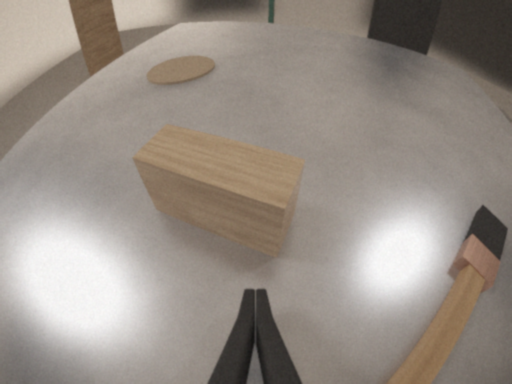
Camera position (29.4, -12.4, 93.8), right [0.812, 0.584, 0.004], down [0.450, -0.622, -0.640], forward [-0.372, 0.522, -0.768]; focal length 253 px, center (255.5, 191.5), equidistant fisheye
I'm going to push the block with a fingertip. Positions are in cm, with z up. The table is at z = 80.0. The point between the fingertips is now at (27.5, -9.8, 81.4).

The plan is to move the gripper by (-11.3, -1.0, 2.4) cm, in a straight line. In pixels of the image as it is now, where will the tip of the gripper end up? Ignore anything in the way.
(97, 183)

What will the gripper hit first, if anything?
Nothing
